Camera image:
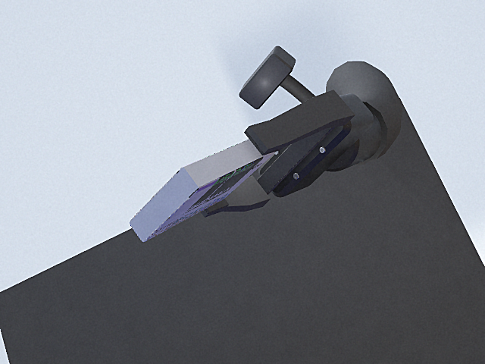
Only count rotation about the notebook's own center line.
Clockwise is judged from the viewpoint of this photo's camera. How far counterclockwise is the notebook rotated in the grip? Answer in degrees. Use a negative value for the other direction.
-4
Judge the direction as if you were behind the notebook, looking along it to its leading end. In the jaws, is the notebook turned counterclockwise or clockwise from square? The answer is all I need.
Counterclockwise
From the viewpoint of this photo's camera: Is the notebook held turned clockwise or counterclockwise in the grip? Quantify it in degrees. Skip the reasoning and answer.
4 deg clockwise
